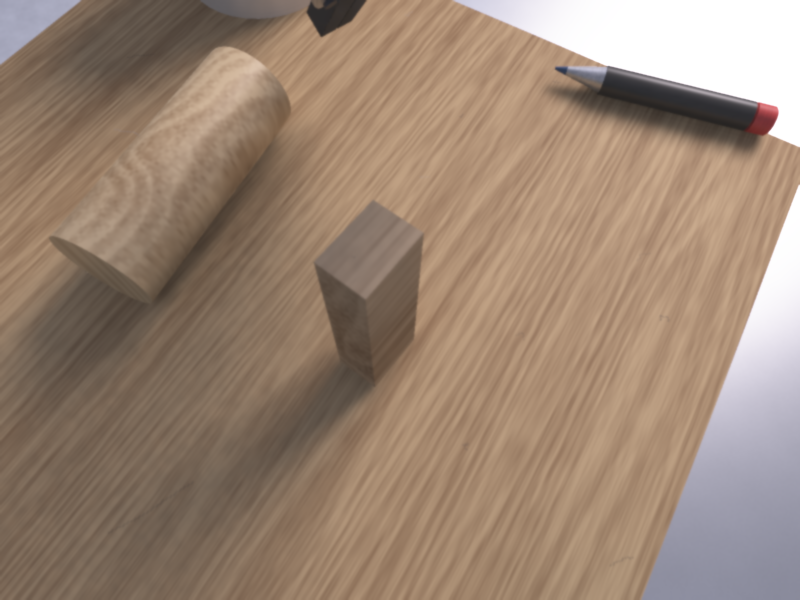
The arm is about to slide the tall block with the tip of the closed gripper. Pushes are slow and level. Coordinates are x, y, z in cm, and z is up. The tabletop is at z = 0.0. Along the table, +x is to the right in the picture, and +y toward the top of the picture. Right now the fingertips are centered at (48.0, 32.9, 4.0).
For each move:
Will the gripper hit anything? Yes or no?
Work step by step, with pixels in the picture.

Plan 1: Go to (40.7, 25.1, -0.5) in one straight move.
Path of the gripper's tip: (329, 16) to (159, 234)
Height above the table: 4.0 cm to -0.5 cm
After 2.7 cm, a finger hits the rod at (281, 86).
Answer: Yes
